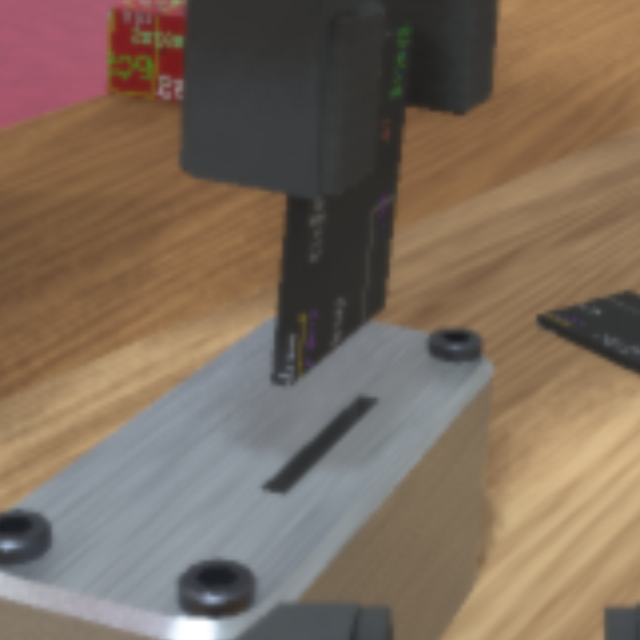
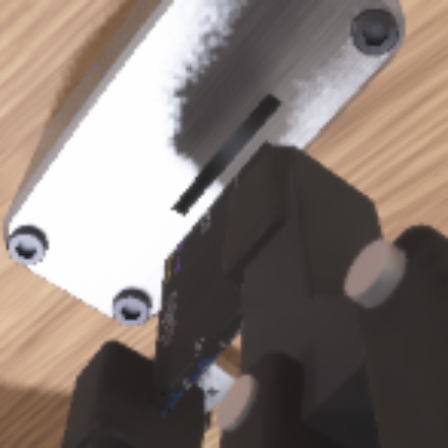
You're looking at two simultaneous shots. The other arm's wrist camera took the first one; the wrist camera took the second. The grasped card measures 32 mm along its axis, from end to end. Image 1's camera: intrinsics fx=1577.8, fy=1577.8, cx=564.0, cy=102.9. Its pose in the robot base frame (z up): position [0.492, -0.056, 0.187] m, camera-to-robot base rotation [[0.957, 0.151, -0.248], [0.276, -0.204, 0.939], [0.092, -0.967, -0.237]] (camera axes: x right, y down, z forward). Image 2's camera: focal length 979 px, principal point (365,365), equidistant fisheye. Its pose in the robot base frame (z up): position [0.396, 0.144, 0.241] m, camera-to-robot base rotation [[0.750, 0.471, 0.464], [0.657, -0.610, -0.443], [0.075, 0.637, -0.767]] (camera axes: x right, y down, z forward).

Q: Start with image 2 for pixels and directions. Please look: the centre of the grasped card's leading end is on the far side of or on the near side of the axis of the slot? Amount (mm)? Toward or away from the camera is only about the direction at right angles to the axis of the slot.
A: Far side, 1.6 mm
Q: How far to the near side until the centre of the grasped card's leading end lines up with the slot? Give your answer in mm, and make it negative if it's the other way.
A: 1.6
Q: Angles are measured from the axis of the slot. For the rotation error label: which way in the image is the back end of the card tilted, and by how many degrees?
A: Right, 1.9°
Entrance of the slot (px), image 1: (324,441)
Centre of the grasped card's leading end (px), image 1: (331,344)
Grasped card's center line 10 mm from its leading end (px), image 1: (340,252)
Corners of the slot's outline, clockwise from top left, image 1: (259,489), (359,394), (381,399), (284,495)
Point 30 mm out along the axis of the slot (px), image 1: (341,168)
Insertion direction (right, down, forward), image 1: [-0.09, 0.97, 0.24]
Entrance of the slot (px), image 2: (224,157)
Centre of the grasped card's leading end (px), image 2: (218,205)
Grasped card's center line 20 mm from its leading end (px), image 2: (216,288)
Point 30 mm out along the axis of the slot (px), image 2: (213,269)
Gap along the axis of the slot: 11.6 mm
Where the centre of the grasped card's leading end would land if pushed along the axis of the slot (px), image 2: (222,166)
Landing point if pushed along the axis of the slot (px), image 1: (325,448)
